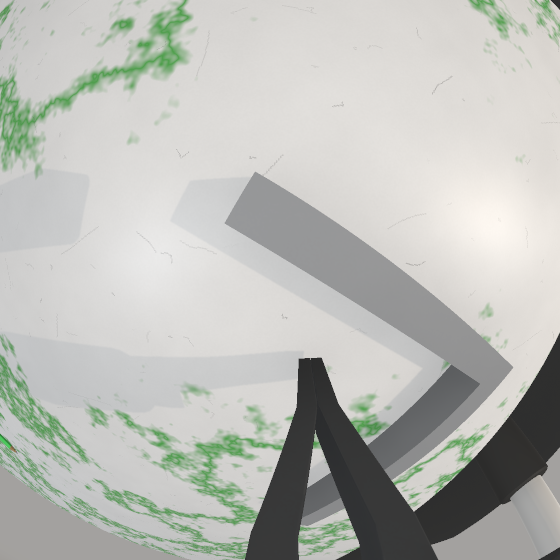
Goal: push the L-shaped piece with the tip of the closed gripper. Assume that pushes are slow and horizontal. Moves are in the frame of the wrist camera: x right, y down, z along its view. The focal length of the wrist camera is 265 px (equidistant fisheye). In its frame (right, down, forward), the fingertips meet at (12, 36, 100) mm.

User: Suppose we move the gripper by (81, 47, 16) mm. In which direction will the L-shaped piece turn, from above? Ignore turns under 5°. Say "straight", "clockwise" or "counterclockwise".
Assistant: straight

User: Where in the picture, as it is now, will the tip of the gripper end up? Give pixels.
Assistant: (441, 426)

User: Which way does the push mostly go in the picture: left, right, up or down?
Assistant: right

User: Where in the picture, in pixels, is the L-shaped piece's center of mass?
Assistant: (390, 414)

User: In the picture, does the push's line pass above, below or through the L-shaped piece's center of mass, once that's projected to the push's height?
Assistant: Through it

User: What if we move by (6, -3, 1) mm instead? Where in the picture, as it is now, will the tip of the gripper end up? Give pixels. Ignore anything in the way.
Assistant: (323, 362)

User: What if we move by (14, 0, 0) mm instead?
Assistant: (345, 371)
